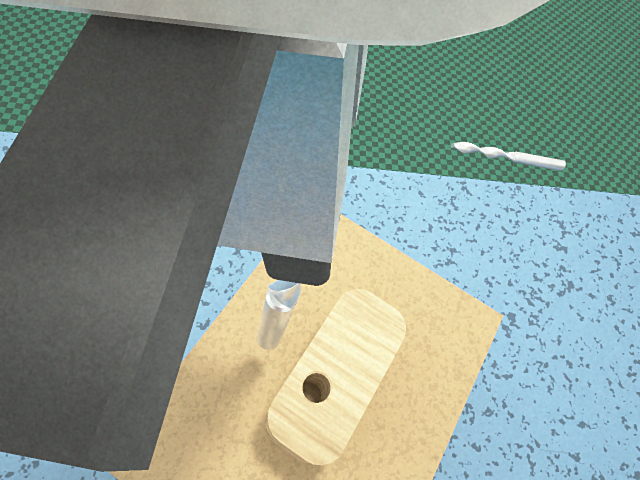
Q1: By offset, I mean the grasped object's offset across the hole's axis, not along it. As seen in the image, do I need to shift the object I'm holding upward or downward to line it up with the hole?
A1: downward

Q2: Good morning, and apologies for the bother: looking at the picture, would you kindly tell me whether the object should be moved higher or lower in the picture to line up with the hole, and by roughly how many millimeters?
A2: Lower, by 20.9 mm

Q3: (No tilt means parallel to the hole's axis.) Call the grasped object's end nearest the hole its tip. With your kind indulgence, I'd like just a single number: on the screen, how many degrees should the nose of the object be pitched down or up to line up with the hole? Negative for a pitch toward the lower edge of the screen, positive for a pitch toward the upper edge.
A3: +3°

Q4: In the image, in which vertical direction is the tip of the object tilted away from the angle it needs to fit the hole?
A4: Down

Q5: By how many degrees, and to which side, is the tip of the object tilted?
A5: 3° to the left

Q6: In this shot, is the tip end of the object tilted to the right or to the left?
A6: It's tilted to the left.

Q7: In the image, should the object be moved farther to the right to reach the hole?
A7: Yes
